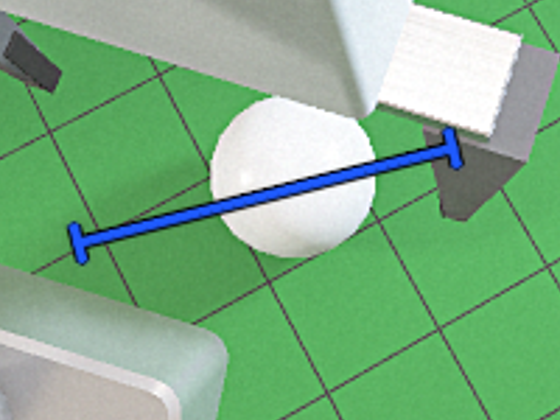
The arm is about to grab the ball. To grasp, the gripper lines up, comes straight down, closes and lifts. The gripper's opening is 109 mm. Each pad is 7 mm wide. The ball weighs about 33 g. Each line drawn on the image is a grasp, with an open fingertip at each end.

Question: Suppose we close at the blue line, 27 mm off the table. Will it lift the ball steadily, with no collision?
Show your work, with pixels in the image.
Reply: Open fingertips: [78, 243] and [452, 148]
Way in: clear.
The fingers overlap it by 21 mm from their tips.
Width at the pads: 45 mm
Once gripped, the pads press on it about 10° from head-on.
Weight: about 33 g
Center of mass: [294, 175], 4 mm horizontally from the middle of where it's gripped
The pads can hold that.
Answer: Yes
